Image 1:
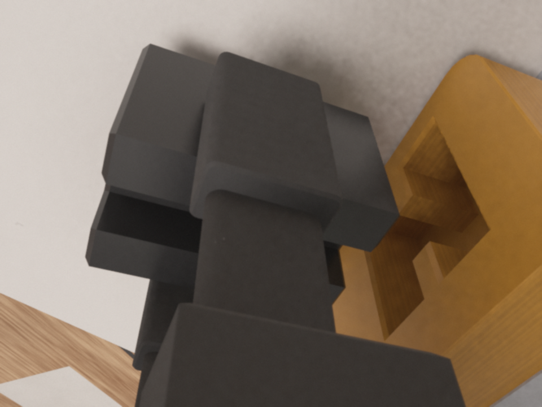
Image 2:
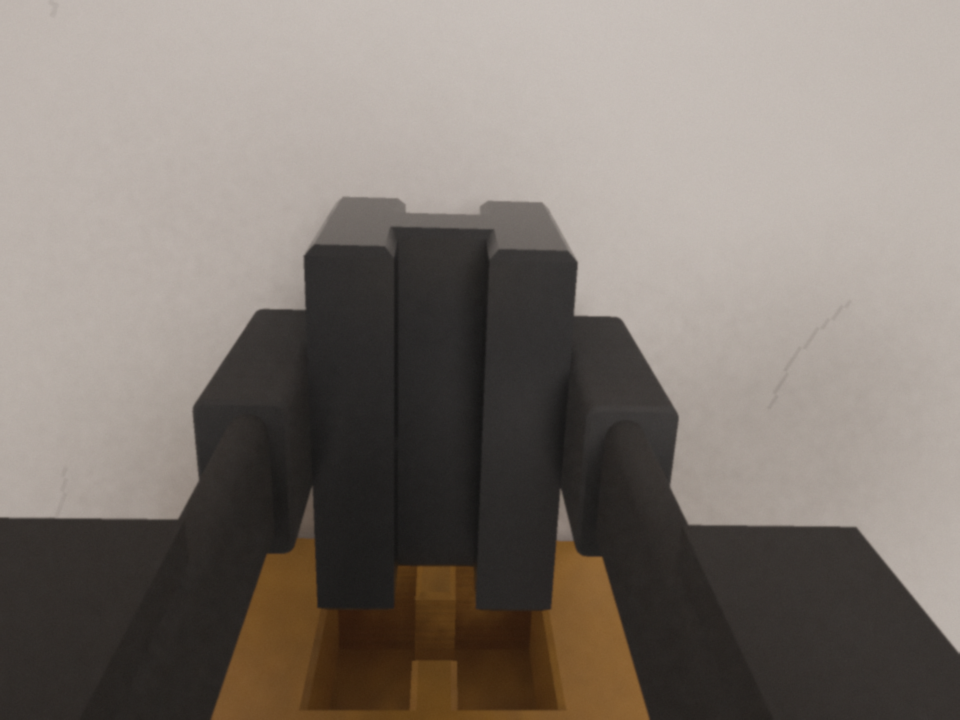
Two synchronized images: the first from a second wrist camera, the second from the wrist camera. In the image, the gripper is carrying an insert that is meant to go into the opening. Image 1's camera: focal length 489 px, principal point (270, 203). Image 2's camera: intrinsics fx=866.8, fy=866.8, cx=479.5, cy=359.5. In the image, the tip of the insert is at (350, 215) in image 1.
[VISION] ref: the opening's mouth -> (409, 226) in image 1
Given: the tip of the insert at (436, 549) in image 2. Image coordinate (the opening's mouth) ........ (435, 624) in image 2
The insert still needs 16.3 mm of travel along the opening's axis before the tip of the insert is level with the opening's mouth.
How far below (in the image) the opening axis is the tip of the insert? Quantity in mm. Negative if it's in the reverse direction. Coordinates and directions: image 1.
1.4
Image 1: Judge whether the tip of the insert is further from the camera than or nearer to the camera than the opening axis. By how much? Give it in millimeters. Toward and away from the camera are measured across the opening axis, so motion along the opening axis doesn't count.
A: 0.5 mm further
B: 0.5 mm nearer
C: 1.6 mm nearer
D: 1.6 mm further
C
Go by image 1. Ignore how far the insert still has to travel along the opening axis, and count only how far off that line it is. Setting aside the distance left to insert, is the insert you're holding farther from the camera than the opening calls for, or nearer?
Nearer
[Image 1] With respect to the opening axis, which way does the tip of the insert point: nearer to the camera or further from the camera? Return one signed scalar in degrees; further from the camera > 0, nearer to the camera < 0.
0.0
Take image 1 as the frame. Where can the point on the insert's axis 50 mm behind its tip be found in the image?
(131, 155)
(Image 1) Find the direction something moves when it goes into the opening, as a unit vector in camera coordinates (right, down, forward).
[0.93, 0.25, 0.26]
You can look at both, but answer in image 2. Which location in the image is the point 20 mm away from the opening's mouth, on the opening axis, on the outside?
(437, 522)
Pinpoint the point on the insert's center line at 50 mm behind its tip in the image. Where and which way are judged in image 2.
(442, 244)
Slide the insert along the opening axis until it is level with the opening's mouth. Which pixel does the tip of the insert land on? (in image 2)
(434, 632)
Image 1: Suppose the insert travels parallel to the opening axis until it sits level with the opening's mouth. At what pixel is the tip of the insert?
(411, 232)
